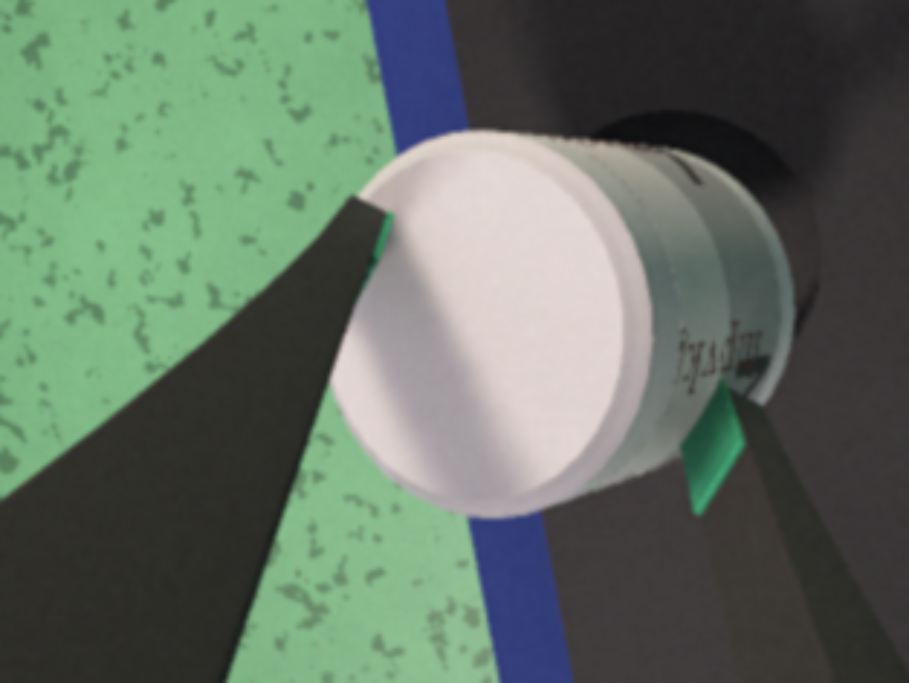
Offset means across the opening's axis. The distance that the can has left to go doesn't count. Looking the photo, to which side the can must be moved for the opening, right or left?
Left
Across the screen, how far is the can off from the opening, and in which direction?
1 mm to the right
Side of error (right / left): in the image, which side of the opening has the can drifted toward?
Right
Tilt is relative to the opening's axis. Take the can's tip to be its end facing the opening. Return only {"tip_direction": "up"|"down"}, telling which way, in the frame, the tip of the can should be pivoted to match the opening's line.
{"tip_direction": "up"}
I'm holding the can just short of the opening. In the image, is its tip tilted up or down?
Down
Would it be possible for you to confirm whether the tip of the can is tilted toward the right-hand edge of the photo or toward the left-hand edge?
It is tilted toward the right-hand edge.
